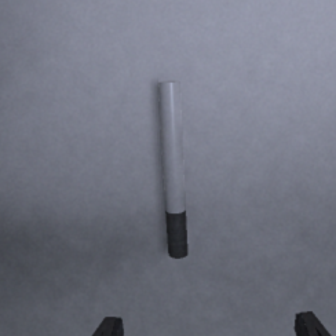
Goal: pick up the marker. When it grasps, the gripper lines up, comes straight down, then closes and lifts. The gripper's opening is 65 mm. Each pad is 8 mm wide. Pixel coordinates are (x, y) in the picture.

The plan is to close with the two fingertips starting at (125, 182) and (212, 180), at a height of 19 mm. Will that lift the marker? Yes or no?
No
